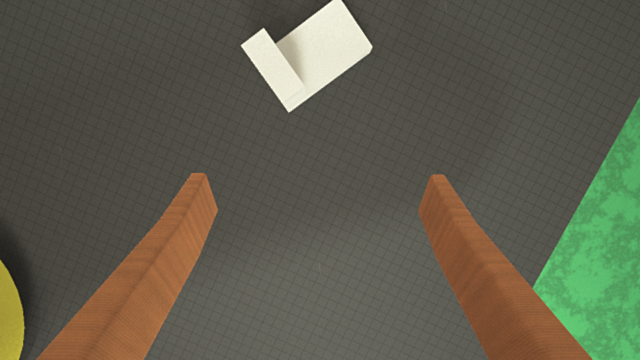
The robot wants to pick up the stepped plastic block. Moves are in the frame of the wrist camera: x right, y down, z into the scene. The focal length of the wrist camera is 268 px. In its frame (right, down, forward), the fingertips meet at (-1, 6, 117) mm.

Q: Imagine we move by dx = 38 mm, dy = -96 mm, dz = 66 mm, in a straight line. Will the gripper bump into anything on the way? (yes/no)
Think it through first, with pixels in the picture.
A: Path of the gripper's tip: (318, 194) to (374, 48)
Height above the table: 103 mm to 29 mm
After 94 mm, a finger hits the stepped plastic block at (290, 89).
Answer: yes

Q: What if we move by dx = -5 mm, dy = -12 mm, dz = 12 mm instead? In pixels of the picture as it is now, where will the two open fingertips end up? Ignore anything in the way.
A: (212, 166) and (404, 168)

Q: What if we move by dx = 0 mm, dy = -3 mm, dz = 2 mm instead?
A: (214, 186) and (421, 188)

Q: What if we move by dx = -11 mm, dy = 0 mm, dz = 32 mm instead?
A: (216, 190) and (382, 191)

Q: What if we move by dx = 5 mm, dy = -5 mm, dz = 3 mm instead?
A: (226, 182) and (432, 183)

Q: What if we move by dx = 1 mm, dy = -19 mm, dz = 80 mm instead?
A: (257, 162) and (382, 163)

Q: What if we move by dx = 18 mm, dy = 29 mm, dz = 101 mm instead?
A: (284, 222) and (397, 223)

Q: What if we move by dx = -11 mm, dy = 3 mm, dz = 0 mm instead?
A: (187, 199) and (399, 200)
